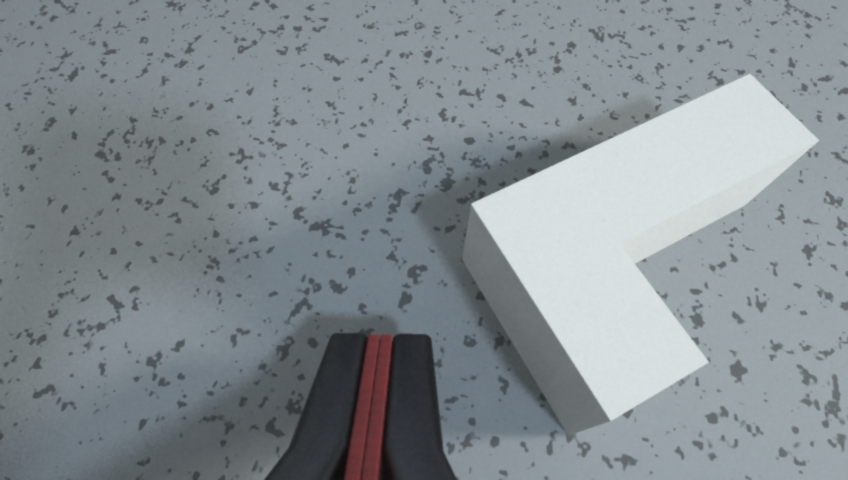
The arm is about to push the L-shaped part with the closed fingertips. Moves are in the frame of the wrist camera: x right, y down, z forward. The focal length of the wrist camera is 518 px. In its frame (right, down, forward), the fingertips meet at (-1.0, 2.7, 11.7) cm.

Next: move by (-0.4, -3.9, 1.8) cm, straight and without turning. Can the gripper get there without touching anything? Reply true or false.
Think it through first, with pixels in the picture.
Path of the gripper's tip: (381, 360) to (371, 196)
Height above the table: 1.5 cm to 1.5 cm
Nothing is in the way.
Answer: true

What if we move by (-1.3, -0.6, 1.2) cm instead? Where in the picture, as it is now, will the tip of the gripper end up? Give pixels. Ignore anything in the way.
(335, 326)
